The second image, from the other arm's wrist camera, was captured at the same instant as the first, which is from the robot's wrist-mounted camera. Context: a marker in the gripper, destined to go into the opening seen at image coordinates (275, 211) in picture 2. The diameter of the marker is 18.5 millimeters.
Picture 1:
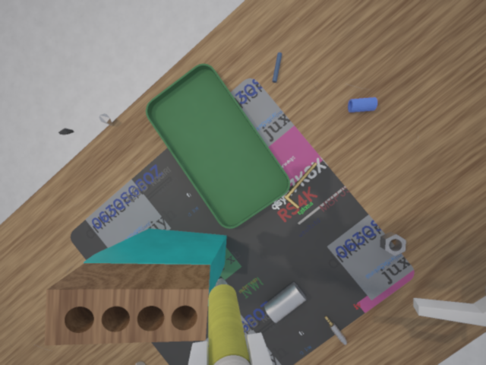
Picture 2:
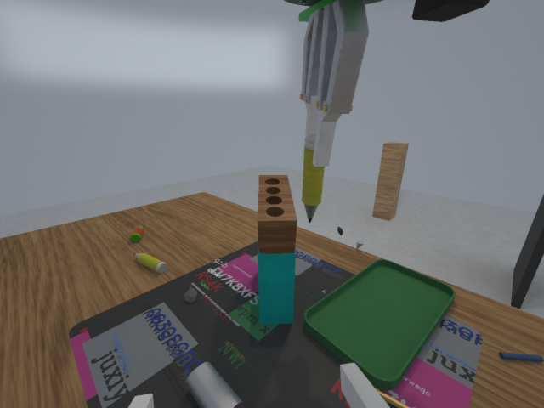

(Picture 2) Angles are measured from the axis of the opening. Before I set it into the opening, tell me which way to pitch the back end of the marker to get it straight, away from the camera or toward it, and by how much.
Away from the camera by 1.8°
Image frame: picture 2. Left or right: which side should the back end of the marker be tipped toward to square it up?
Right
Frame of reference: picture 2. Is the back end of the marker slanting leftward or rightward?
It slants leftward.
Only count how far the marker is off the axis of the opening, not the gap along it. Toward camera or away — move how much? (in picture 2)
21.1 mm away from the camera.
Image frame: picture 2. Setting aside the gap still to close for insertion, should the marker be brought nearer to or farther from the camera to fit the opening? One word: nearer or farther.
farther
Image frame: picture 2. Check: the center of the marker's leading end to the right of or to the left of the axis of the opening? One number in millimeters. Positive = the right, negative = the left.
+37.9
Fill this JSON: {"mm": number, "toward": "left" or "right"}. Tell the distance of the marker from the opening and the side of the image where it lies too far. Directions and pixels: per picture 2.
{"mm": 37.9, "toward": "right"}
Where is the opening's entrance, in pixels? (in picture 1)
(184, 317)
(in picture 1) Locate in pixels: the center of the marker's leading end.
(220, 277)
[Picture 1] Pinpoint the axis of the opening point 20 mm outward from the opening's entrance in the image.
(180, 336)
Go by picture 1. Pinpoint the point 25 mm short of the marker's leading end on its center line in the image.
(222, 296)
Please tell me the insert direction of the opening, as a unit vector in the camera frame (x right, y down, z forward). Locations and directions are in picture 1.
[-0.13, -0.05, 0.99]
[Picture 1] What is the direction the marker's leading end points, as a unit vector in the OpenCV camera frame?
[-0.15, -0.09, 0.98]
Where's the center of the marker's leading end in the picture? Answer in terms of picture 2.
(309, 222)
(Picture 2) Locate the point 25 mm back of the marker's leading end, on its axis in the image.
(311, 201)
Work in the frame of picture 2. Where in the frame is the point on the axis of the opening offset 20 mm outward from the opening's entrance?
(275, 196)
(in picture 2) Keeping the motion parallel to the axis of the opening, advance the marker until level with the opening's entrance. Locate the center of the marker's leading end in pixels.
(309, 225)
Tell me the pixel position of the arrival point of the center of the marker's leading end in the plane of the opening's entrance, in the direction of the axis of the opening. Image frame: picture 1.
(220, 275)
